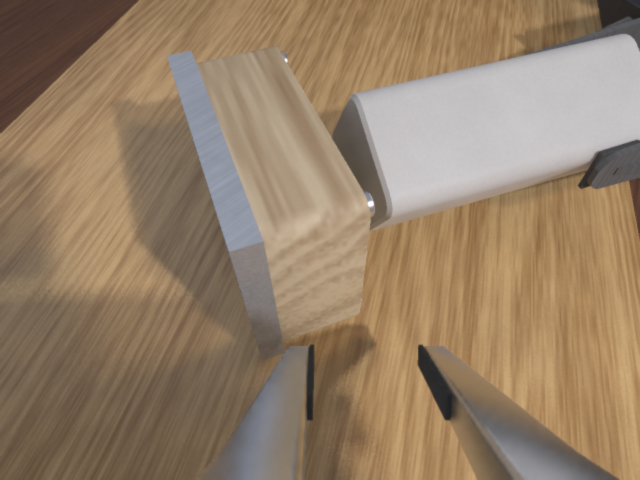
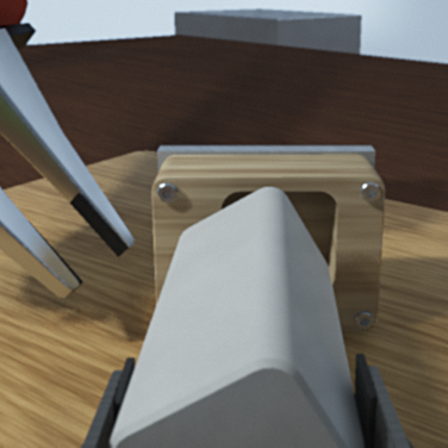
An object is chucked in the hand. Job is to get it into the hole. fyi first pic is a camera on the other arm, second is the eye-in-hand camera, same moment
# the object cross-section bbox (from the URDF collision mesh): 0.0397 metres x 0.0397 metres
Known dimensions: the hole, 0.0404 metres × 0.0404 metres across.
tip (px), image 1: (356, 170)
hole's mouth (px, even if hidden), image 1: (313, 165)
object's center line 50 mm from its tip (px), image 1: (489, 136)
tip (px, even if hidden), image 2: (254, 256)
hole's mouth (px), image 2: (279, 245)
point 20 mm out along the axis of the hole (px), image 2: (282, 270)
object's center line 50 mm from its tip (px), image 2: (250, 337)
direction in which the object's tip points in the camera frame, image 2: [-0.01, -0.25, 0.97]
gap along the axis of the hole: 12.1 mm
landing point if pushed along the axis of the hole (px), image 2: (254, 242)
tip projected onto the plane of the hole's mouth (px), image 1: (322, 179)
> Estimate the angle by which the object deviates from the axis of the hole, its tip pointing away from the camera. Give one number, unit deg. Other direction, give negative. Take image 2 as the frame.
0
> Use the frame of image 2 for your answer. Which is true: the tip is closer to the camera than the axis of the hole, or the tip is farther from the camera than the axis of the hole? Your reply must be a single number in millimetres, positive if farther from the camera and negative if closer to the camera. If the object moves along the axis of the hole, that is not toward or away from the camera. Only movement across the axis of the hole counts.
-2.1
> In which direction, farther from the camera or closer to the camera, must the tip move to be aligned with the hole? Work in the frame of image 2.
farther
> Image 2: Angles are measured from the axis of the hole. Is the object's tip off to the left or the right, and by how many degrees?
The right, 2°
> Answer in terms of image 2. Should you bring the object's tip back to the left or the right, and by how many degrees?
The left, 2°
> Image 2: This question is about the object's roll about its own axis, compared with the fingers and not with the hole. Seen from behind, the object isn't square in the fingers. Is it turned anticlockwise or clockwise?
anticlockwise
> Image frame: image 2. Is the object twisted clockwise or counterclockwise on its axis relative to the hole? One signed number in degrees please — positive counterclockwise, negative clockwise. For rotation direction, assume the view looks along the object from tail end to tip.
+30
